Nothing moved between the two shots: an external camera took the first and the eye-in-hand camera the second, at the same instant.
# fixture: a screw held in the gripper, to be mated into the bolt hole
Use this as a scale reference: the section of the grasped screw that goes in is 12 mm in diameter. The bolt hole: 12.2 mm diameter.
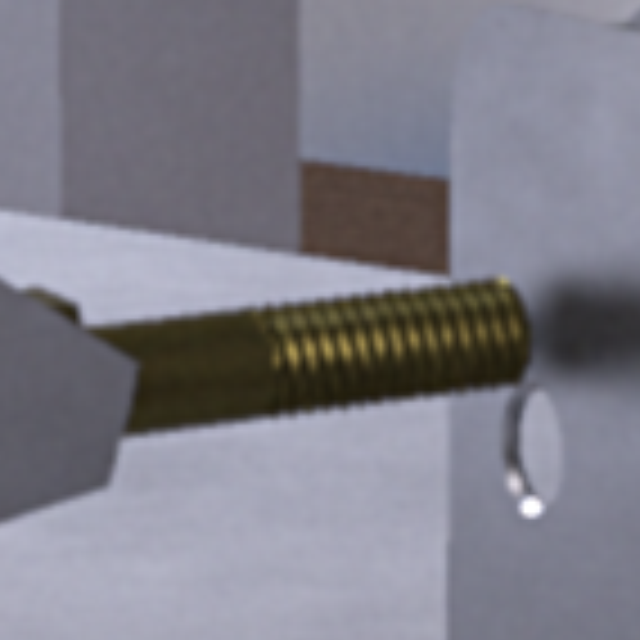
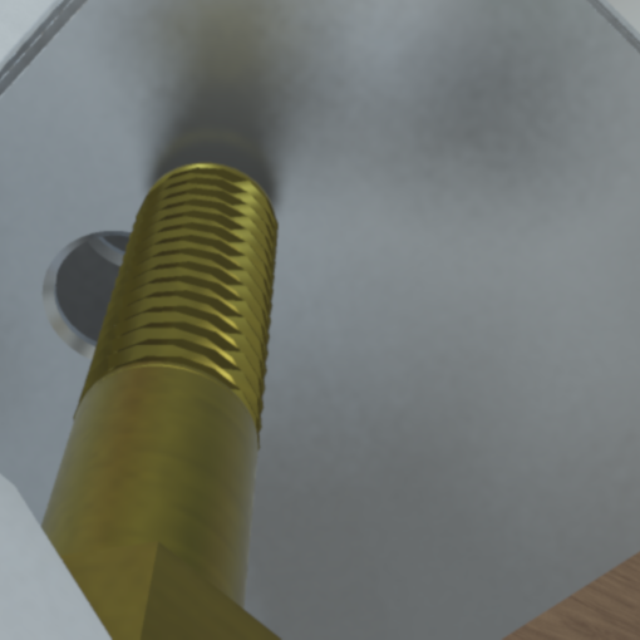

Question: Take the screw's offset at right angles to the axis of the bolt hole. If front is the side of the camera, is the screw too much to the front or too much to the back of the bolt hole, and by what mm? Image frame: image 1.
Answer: Too much to the front, 2.2 mm.

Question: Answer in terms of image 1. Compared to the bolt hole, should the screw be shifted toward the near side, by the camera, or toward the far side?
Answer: Toward the far side, 2.2 mm.

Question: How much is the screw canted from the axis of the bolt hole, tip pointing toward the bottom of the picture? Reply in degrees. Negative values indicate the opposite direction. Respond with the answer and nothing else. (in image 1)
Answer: -2.9

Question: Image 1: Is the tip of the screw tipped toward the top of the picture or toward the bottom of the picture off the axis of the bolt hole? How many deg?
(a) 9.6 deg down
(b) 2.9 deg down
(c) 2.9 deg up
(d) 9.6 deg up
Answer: c
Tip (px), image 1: (509, 332)
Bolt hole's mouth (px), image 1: (531, 448)
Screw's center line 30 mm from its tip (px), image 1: (243, 365)
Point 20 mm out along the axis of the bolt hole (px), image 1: (357, 462)
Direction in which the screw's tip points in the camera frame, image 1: [0.87, -0.15, 0.47]
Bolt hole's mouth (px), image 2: (118, 300)
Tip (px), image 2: (208, 222)
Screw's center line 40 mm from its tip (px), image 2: (139, 565)
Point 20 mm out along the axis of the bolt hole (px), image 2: (83, 430)
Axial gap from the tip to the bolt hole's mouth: 2.7 mm
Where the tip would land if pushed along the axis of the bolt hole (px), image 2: (210, 209)
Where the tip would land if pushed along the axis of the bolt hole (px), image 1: (531, 330)

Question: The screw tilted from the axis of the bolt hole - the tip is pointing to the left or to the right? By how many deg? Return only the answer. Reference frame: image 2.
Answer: Right, 1.2 deg
